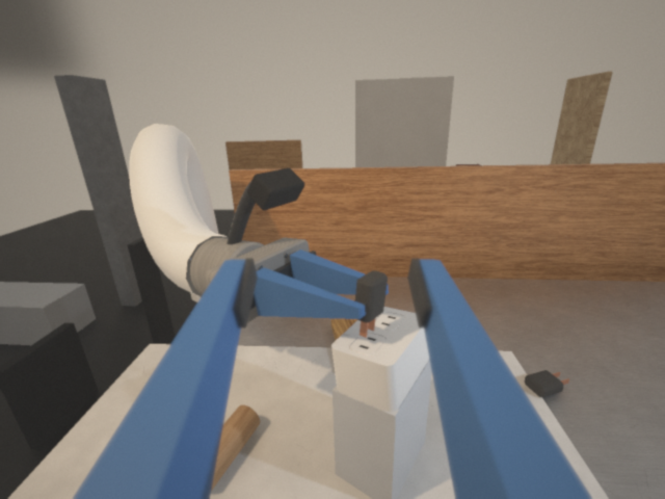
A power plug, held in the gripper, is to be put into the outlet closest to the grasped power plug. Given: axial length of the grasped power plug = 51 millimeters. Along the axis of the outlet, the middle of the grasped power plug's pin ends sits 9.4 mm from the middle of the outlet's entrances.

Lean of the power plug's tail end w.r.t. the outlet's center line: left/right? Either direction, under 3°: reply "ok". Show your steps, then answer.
Tip at (366, 333)
50 mm back along its center line: (372, 276)
If it were straight, that would be at (361, 277)
The difference has a component of 10.9 px right
At about 1.29 px/mm, that's 10.9 / 1.29 = 8.4 mm
Its tail end leans asin(8.4 / 50) = 10° that way, so its tip points left
Final answer: right
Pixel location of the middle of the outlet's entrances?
(367, 342)
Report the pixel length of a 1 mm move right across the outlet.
1.2
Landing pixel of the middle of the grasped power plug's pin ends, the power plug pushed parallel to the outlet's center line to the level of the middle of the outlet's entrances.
(367, 342)
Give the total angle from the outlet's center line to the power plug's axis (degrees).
10
